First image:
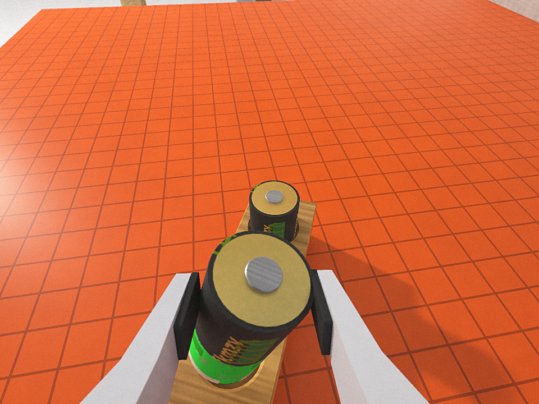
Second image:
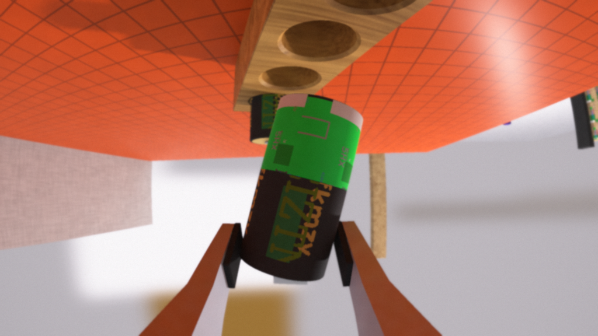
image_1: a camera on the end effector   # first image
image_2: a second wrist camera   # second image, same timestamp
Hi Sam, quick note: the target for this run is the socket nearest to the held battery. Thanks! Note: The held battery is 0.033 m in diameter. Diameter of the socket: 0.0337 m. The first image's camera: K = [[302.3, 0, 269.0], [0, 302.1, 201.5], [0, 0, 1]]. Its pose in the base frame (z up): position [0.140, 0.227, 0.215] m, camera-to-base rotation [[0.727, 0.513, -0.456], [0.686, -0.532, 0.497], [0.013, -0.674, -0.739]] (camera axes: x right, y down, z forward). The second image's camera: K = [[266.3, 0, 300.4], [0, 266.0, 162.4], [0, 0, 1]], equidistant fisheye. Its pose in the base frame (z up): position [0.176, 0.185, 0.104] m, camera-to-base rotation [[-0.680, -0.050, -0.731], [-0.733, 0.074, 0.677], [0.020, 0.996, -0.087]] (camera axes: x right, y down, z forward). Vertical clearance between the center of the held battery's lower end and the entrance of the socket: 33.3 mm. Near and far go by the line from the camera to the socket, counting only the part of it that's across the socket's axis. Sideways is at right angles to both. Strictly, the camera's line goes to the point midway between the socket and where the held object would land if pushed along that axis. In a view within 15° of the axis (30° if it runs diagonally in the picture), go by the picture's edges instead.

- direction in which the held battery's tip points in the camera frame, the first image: [-0.28, 0.65, 0.71]
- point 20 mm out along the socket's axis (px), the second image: [321, 84]
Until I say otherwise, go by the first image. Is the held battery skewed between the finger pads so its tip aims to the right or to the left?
left
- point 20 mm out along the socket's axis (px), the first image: [227, 339]
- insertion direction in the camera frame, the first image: [-0.01, 0.67, 0.74]
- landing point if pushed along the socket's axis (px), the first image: [232, 362]
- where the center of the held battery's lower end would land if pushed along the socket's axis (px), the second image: [317, 37]
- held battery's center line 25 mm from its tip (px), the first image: [238, 320]
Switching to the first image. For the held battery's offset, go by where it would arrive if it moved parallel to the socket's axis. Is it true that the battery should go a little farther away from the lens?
Yes
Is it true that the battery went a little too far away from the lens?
No
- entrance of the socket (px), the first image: [230, 351]
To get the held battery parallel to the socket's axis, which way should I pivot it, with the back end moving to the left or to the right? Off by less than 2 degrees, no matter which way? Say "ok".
left
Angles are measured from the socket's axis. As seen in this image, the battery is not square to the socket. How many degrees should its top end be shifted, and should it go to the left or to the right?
15 degrees, to the left
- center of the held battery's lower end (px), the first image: [226, 341]
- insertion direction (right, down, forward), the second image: [-0.02, -1.00, 0.09]
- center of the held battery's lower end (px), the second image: [321, 110]
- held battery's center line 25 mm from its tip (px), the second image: [305, 173]
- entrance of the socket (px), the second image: [319, 43]
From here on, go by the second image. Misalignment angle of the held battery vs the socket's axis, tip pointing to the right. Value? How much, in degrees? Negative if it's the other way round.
15
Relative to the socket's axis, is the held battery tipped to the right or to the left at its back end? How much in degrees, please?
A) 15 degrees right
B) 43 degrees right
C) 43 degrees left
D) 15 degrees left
D
